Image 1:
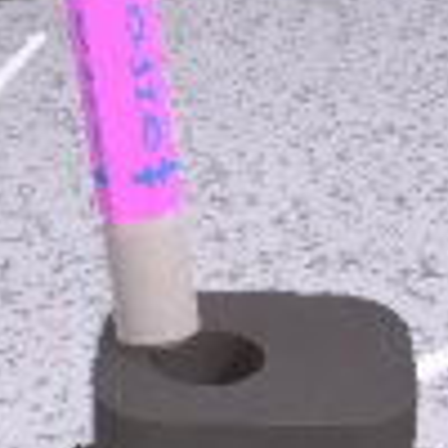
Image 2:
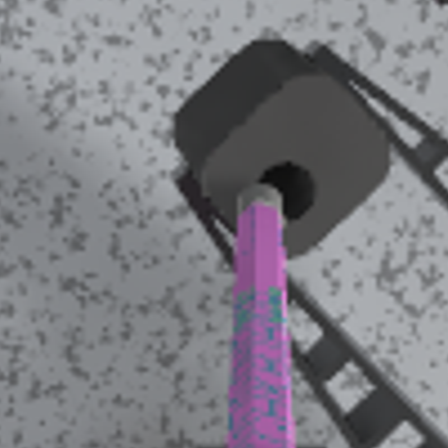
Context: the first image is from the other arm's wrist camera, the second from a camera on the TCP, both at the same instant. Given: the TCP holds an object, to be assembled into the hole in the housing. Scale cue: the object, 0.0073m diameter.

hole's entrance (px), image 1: (207, 357)
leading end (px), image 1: (160, 340)
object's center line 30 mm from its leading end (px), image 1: (109, 5)
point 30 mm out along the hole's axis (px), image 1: (209, 29)
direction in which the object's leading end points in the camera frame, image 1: [0.12, 0.95, 0.28]
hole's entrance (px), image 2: (285, 192)
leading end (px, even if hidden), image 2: (259, 204)
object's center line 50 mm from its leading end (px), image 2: (260, 304)
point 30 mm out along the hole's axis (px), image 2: (329, 245)
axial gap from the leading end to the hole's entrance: 0.0007 m
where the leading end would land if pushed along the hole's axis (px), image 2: (258, 203)
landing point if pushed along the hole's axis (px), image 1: (160, 347)

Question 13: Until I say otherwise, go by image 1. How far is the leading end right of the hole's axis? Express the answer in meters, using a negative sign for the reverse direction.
-0.0042

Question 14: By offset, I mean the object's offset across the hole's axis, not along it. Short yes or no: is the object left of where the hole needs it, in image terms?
Yes

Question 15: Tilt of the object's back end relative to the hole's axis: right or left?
left

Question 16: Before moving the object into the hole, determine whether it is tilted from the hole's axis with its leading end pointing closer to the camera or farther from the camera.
closer

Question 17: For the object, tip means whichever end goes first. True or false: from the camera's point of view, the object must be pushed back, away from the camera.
False

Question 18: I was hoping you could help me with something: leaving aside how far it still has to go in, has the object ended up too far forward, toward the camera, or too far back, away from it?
back
